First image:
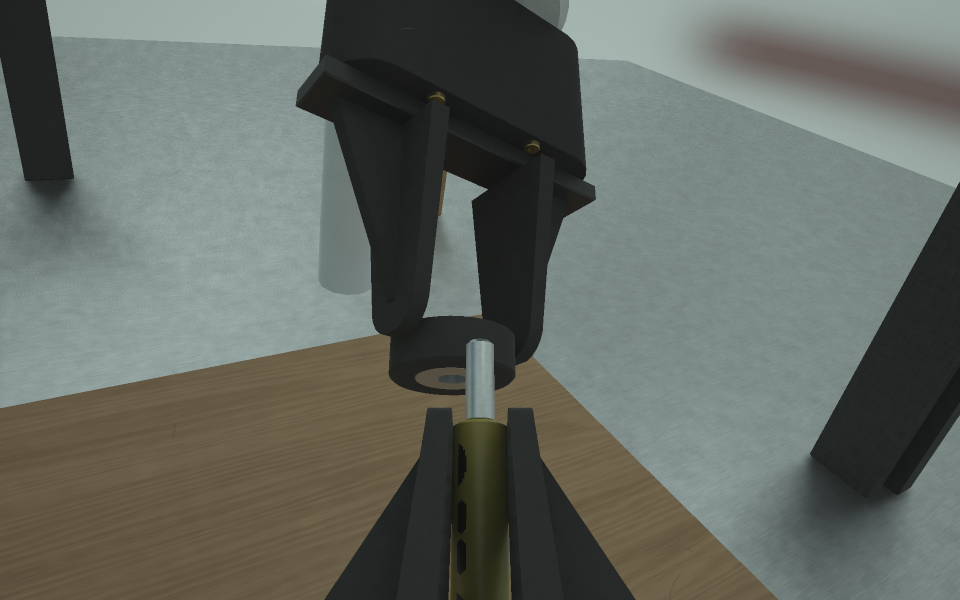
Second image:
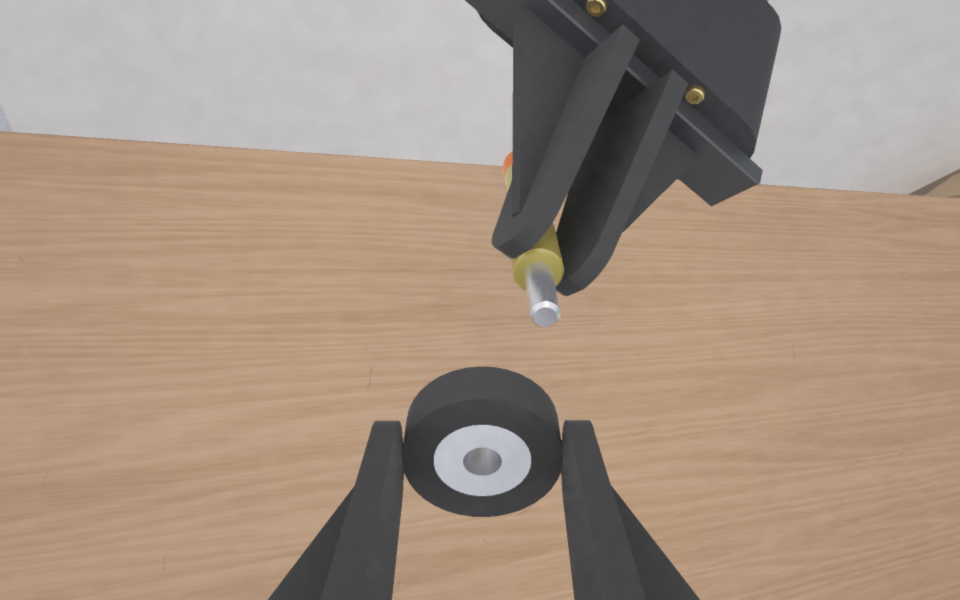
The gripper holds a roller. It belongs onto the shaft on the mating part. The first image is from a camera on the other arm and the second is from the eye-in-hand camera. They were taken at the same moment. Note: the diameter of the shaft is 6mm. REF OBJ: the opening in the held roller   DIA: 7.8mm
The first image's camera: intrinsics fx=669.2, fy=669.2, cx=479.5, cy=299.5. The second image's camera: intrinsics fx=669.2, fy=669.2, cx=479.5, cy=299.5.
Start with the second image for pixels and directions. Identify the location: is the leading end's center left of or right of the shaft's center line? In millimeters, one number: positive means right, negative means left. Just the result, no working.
-14

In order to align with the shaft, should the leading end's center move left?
No

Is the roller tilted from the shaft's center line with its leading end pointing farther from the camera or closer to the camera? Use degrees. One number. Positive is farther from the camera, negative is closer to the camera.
0

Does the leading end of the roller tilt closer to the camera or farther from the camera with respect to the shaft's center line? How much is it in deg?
0°

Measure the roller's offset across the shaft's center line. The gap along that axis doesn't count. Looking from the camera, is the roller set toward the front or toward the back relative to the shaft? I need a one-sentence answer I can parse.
It is set toward the back.

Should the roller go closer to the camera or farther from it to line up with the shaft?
Closer
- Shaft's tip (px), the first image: (480, 342)
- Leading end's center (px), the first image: (452, 379)
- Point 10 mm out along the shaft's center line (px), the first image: (480, 299)
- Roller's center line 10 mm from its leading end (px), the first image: (452, 342)
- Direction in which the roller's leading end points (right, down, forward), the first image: [0.00, 0.92, -0.40]
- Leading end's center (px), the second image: (482, 424)
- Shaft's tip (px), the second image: (545, 316)
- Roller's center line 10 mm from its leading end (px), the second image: (482, 458)
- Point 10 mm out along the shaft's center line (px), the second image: (550, 346)
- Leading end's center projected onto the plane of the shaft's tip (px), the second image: (482, 423)
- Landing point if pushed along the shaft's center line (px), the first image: (452, 380)

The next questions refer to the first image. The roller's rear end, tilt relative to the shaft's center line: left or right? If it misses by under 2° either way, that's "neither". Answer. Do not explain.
neither

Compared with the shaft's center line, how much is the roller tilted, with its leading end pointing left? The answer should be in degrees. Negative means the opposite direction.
0
